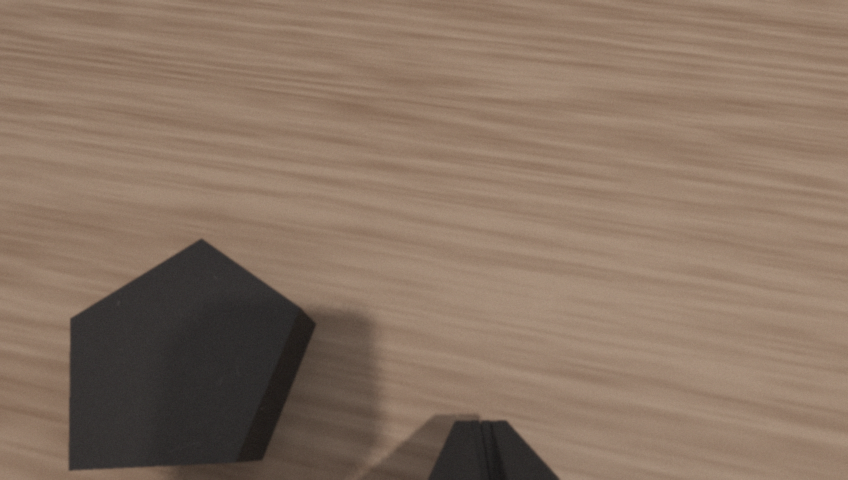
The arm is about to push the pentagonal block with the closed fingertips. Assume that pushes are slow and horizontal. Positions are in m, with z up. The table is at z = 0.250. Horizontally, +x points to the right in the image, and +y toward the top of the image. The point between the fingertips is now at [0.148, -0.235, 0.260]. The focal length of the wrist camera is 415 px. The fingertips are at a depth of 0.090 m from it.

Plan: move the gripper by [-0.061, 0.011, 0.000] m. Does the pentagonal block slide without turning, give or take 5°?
No.

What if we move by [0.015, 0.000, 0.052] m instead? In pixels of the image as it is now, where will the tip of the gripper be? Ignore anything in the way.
[676, 440]
